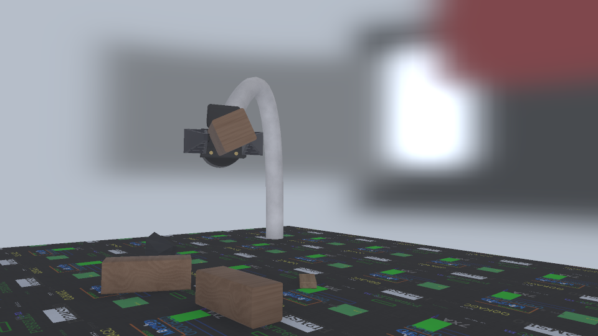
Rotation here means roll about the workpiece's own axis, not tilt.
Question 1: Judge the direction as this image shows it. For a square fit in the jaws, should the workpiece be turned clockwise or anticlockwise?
clockwise
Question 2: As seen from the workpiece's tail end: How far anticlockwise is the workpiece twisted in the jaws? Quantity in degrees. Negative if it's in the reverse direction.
-26
